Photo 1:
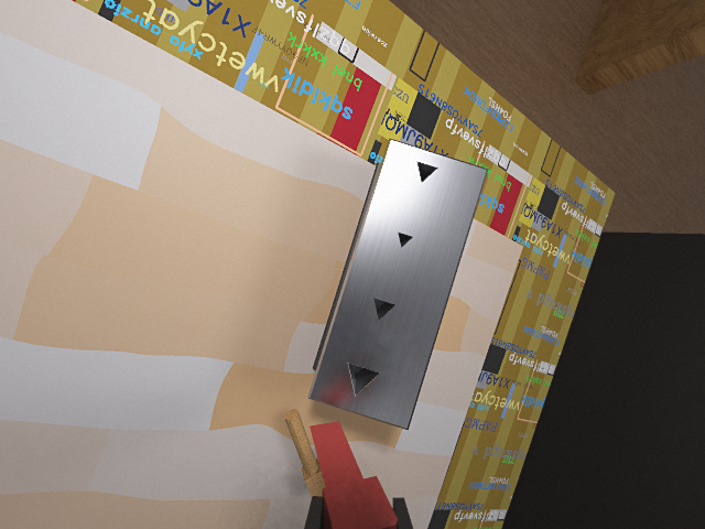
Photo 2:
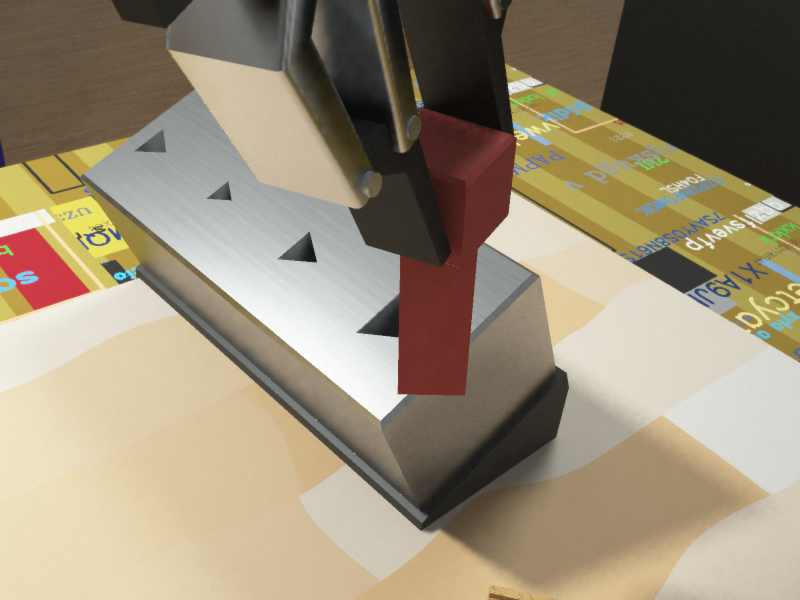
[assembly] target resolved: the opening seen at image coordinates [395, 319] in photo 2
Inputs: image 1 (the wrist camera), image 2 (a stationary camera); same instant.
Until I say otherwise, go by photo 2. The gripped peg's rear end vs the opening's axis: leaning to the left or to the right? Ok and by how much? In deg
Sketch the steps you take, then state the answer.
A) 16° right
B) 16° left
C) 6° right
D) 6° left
Leading end at x=431, y=381
50 mm back along its center line: x=438, y=236
If it were straight, that would be at x=390, y=270
The difference has a component of 58.6 px to the right
At about 4.15 px/mm, that's 58.6 / 4.15 = 14.1 mm
Its rear end leans asin(14.1 / 50) = 16° that way, so its leading end points to the left
Final answer: A
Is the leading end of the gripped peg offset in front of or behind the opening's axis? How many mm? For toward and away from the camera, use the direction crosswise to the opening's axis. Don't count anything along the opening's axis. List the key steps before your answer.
Photo 2: leading end at x=431, y=381, opening at x=395, y=319
Photo 1: leading end at x=324, y=431, opening at x=361, y=377
Let g be the gap along the axis, d the offset away from photo 2's camera, and s the offset to the right in photo 2
s ≈ 3.3 mm
In photo 2 it looks -19.7 mm out along the axis: 0.62 g + 0.79 d - 0.01 s = -19.7
In photo 1 it looks 29.5 mm out along the axis: 0.35 g - 0.61 d + 0.71 s = 29.5
Solving: g = 14.4 mm, d = -36.2 mm
Final answer: 36.2 mm in front
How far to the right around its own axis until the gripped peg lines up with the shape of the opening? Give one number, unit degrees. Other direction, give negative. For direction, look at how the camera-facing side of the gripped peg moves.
-16
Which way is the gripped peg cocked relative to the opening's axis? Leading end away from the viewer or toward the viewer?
toward
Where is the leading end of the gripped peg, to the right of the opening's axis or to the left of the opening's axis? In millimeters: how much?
3.3 mm right
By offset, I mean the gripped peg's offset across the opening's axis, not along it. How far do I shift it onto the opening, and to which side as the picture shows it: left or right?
3.3 mm to the left
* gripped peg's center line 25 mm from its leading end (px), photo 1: x=334, y=461
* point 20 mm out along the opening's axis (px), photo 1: x=362, y=390
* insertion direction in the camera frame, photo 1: [0.00, 0.02, 1.00]
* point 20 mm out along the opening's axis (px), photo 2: x=380, y=280
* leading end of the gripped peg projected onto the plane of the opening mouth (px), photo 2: x=440, y=406
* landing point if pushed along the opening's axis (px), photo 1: x=326, y=419
